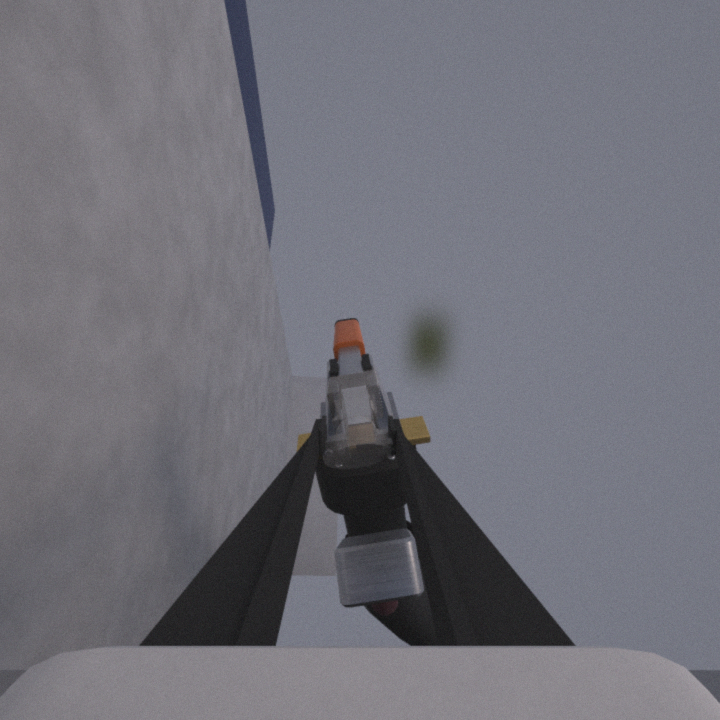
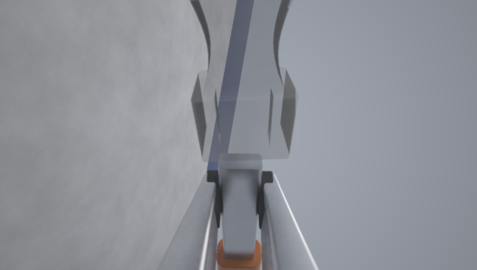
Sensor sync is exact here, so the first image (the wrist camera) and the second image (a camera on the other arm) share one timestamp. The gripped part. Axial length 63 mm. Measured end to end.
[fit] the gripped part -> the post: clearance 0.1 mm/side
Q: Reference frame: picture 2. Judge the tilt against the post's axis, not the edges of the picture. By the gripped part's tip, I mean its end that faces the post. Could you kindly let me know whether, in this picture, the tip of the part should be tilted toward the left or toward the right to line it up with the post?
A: The tip should be tilted toward the left.

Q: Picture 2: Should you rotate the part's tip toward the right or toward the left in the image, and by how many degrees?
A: Toward the left, 2.1°

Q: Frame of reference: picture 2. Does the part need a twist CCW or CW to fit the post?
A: It needs a 2.2° twist CW.

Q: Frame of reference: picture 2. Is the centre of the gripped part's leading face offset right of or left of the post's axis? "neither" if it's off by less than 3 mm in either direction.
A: neither

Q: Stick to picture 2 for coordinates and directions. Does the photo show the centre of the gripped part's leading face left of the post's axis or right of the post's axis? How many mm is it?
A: 1.3 mm right

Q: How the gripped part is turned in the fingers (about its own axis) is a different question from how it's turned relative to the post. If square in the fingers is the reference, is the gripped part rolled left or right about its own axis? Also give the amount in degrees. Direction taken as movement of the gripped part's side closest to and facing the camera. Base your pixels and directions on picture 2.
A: 10.4° right

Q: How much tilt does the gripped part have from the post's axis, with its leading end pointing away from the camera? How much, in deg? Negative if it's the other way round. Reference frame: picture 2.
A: 3.8

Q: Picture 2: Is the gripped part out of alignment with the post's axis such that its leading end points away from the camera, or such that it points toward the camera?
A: away

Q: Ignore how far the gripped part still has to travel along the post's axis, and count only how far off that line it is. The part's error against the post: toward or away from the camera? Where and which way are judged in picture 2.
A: Toward

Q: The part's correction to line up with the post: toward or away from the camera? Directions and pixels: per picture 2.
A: Away
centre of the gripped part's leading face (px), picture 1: (355, 388)
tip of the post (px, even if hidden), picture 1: (351, 380)
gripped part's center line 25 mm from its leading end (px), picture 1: (355, 410)
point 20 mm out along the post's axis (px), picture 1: (353, 393)
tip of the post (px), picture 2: (240, 160)
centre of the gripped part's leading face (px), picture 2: (244, 140)
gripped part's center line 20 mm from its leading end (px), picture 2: (243, 83)
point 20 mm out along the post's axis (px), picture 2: (240, 111)
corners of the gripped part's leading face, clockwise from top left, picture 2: (207, 124), (279, 121), (290, 159), (201, 162)
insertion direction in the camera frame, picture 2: [0.00, 0.81, 0.58]
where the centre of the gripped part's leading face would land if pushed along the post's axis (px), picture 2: (243, 163)
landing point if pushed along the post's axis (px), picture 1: (354, 382)
